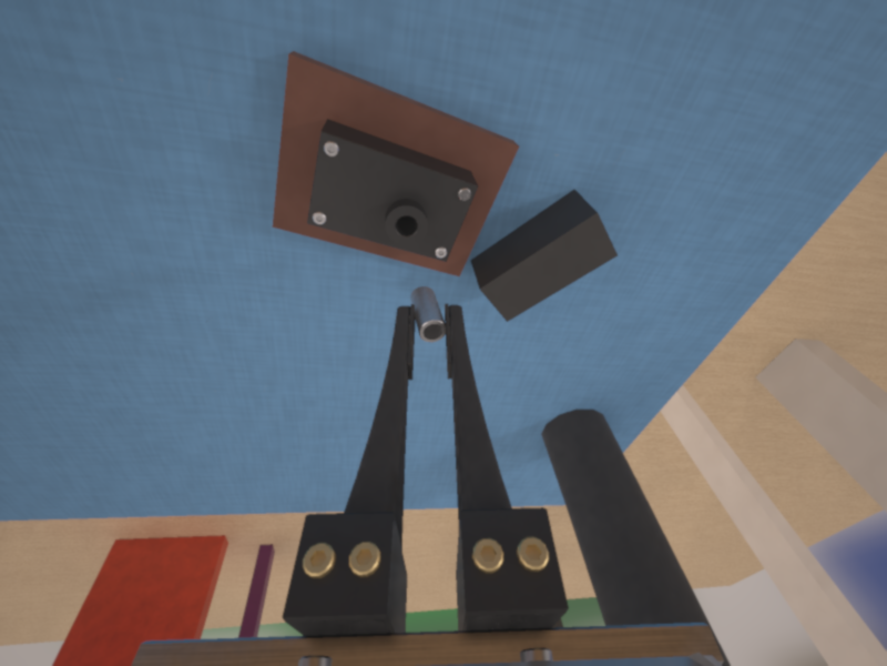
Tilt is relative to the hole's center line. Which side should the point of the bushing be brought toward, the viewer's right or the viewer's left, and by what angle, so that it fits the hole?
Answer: The viewer's right, 6°

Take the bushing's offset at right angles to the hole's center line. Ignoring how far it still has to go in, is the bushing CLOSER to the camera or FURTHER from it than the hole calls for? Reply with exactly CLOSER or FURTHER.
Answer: FURTHER

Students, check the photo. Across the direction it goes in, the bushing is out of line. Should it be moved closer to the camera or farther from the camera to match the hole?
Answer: Closer

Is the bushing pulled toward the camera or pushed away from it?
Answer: pushed

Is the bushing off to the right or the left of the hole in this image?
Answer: The right

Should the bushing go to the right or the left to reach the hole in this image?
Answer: The left
